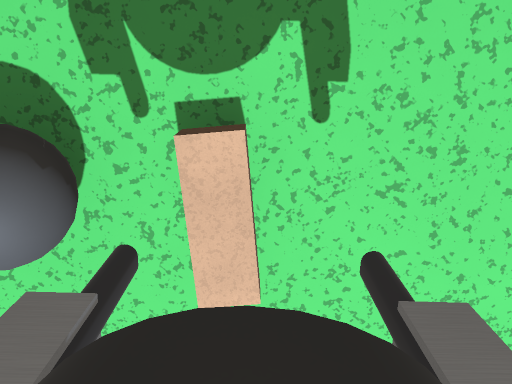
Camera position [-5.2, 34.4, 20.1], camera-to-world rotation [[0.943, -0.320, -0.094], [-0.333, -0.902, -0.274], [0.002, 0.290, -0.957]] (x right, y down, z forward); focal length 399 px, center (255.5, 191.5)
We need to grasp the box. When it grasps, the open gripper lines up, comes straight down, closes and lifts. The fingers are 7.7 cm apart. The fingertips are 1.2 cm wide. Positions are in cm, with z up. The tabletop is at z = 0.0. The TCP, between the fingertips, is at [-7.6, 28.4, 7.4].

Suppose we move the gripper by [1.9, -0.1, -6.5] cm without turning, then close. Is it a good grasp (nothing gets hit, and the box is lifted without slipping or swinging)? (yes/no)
no

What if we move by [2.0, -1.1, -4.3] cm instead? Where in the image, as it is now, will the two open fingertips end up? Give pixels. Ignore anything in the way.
[214, 223] and [383, 228]

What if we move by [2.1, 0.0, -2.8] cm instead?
[204, 212] and [391, 217]

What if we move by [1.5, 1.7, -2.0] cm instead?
[172, 185] and [373, 191]
